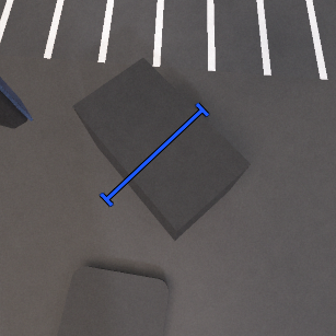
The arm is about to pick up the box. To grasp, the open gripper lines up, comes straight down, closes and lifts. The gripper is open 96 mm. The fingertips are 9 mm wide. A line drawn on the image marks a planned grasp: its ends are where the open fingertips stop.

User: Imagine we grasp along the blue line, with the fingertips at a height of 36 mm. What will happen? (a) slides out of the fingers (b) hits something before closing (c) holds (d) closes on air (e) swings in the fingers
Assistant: c
